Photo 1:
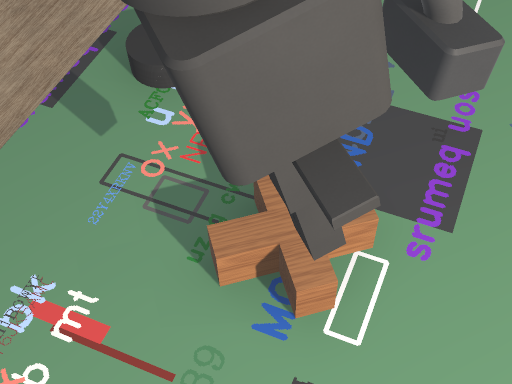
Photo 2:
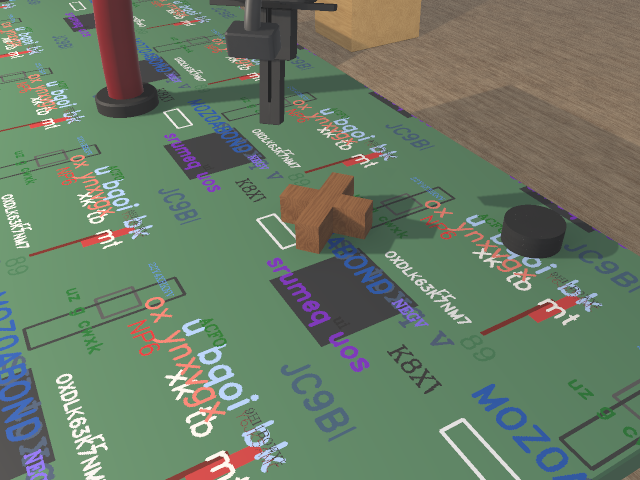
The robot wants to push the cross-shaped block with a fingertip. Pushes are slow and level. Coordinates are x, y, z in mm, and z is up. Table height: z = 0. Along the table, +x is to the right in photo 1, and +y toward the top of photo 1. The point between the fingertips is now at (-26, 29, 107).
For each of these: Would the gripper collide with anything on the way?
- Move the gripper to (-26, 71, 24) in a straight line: Yes.
